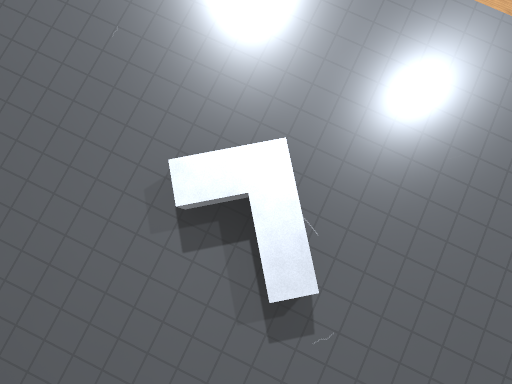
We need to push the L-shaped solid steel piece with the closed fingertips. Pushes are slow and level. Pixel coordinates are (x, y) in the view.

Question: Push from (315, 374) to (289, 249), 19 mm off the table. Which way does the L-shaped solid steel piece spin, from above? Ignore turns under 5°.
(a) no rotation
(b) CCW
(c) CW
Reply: b
